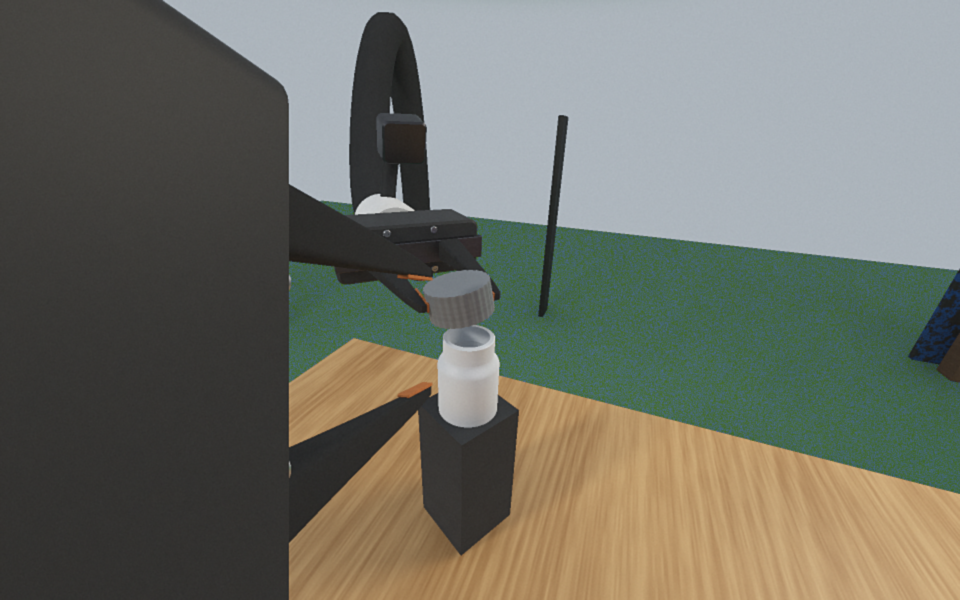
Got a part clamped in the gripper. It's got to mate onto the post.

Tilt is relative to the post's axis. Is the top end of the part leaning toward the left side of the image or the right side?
Left side

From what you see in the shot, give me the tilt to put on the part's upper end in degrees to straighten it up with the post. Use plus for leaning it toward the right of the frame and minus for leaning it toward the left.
11°

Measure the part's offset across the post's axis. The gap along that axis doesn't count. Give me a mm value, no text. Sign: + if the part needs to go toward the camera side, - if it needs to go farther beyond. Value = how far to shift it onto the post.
7.8

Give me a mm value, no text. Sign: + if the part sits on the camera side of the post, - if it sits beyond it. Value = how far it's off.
-7.8
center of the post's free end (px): (469,336)
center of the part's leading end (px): (462,312)
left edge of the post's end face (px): (443,336)
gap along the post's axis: 10.1 mm
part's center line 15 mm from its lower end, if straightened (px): (462,286)
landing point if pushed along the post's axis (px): (462,329)
